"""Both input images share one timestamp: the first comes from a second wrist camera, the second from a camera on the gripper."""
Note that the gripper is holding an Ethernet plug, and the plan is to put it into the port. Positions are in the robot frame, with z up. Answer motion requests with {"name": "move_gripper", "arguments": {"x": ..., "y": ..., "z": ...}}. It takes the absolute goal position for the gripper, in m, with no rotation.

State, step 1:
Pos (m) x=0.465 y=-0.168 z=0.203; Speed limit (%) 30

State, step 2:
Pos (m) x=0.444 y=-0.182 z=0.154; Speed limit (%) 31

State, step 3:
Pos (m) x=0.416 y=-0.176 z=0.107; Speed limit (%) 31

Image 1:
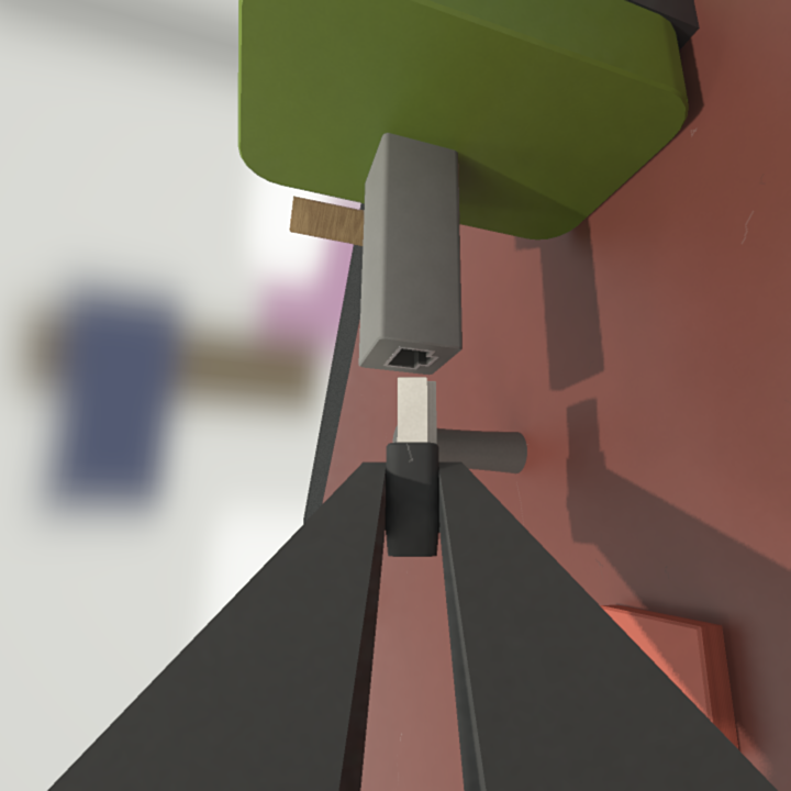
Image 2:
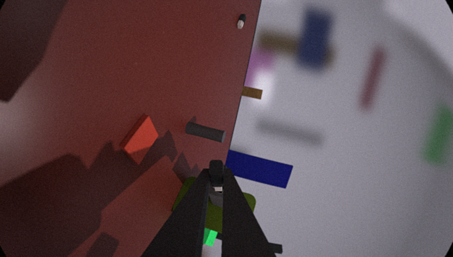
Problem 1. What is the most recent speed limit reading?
31%
